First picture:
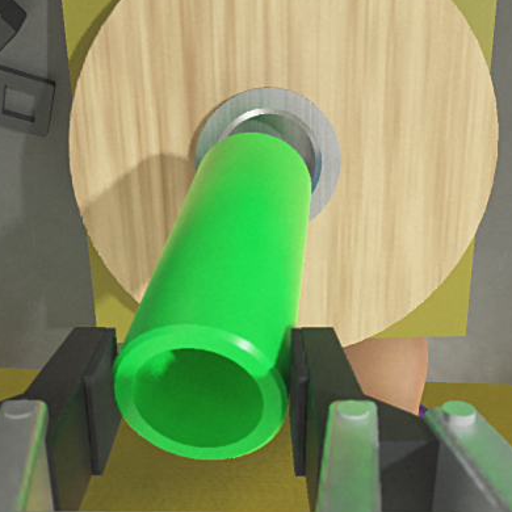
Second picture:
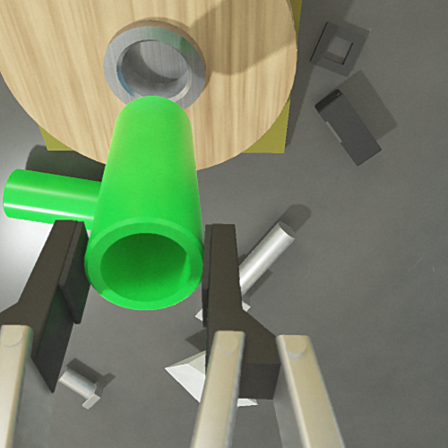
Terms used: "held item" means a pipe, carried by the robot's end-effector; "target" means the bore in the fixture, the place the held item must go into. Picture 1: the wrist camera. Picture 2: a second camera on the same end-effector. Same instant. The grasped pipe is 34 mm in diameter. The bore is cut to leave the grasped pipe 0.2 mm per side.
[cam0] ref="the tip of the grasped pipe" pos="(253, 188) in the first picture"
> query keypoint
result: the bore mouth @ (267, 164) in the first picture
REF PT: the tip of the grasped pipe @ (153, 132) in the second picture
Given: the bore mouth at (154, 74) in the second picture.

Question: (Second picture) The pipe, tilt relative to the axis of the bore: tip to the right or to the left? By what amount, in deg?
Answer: 3° left

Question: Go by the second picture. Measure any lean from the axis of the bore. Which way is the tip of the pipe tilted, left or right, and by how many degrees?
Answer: Left, 3 degrees

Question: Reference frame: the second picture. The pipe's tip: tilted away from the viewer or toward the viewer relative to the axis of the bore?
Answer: Away
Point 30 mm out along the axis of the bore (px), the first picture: (269, 178)
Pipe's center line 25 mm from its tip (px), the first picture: (242, 229)
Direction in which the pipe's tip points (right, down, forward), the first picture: [0.13, -0.58, 0.80]
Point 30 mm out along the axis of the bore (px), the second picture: (146, 110)
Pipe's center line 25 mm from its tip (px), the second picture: (152, 158)
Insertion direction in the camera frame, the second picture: [0.02, -0.73, 0.68]
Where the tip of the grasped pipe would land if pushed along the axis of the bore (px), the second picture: (164, 74)
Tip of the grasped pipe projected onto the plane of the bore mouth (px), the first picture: (252, 164)

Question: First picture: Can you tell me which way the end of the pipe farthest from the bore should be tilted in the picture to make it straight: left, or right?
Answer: Right
